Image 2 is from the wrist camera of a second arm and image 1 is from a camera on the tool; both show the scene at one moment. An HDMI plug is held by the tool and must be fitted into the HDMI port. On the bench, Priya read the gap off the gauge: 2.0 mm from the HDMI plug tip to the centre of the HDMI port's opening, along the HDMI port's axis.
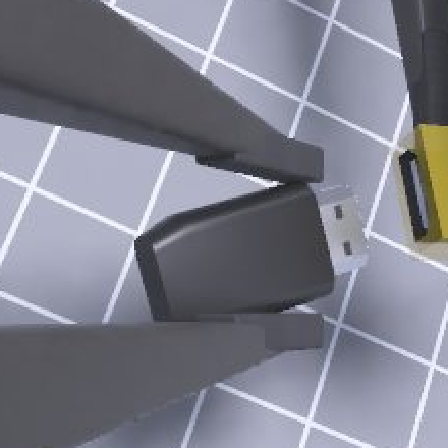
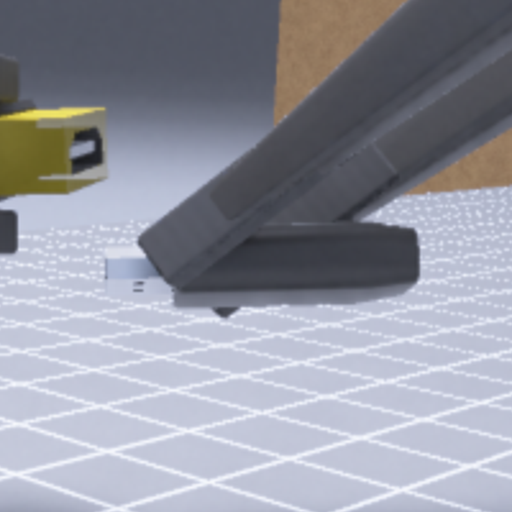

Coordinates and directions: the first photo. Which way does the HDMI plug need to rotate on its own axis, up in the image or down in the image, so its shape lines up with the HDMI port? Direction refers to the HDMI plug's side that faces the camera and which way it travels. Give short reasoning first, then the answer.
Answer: Across its leading end, its midline runs from (346, 184) to (365, 265)
Matched to the HDMI port, that would run from (339, 187) to (372, 262)
So it's rolled about 19° down in the image
So: Up
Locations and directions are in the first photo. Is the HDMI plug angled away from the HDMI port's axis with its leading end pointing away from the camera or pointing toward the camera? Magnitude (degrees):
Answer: 6° away
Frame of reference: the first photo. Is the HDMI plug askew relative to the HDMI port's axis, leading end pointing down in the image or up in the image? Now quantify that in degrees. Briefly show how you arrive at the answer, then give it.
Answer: Leading end at (355, 225)
30 mm back along its center line: (203, 271)
If it were straight, that would be at (190, 221)
The difference has a component of 49.2 px down in the image
At about 6.41 px/mm, that's 49.2 / 6.41 = 7.7 mm
Its rear end leans asin(7.7 / 30) = 15° that way, so its leading end points up in the image
So: 15° up
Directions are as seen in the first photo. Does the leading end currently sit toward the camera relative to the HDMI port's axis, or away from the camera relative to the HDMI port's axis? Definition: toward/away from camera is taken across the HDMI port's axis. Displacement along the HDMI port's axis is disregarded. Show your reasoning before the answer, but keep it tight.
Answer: The first photo: leading end at (355, 225), HDMI port at (415, 193)
The second photo: leading end at (104, 271), HDMI port at (87, 149)
Let g be the gap along the axis, d the offset away from the first photo's camera, and s the offset downward in the first photo
s ≈ 5.5 mm
In the first photo it looks 9.7 mm out along the axis: 0.84 g + 0.54 d - 0.01 s = 9.7
In the second photo it looks 15.8 mm across the axis (down is positive): 0.95 d + 0.33 s = 15.8
Solving: g = 2.1 mm, d = 14.7 mm
So: Away
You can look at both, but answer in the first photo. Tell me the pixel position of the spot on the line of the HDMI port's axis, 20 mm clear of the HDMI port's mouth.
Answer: (302, 188)
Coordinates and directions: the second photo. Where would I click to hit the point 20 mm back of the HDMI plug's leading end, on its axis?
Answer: (259, 266)
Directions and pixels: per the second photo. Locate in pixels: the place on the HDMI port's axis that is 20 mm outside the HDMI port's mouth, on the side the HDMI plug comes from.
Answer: (240, 146)
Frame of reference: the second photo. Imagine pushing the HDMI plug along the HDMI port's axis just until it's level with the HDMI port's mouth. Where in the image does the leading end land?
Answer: (90, 271)
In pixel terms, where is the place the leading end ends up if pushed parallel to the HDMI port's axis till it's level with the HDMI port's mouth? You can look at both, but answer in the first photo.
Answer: (365, 225)
